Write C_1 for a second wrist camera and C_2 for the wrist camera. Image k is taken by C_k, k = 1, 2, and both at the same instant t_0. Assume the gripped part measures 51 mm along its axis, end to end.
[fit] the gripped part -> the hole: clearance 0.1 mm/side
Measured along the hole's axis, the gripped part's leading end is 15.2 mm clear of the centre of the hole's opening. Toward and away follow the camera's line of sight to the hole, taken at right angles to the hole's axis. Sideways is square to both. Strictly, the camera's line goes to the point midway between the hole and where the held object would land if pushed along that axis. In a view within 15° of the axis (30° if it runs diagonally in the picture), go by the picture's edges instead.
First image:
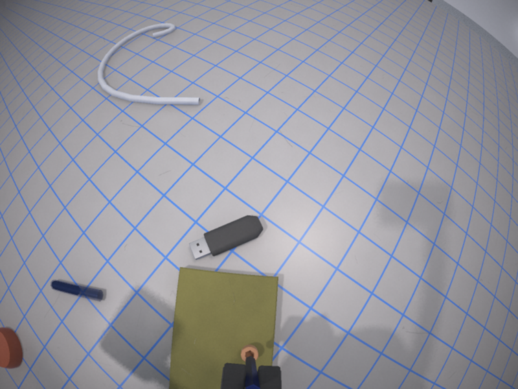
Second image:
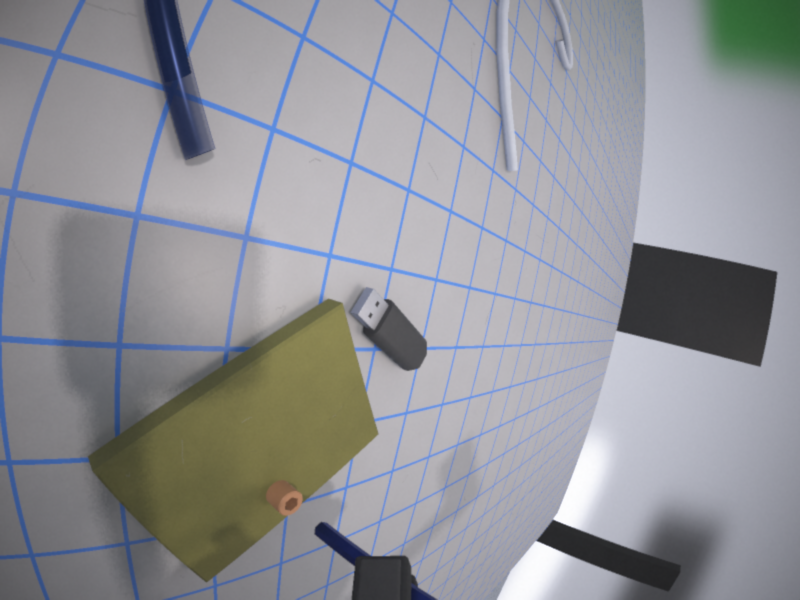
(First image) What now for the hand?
It's lined up and straight, so guide it straight in.
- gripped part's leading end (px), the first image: (250, 360)
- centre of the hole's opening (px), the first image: (249, 354)
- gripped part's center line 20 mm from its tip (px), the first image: (250, 369)
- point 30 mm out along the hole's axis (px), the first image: (250, 367)
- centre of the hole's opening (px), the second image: (291, 504)
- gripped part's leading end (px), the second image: (319, 527)
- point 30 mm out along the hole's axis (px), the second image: (351, 552)
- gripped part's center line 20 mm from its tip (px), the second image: (363, 561)
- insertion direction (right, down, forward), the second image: [-0.76, -0.20, 0.62]
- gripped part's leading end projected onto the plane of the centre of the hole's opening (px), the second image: (291, 503)
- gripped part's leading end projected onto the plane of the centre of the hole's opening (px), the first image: (249, 354)
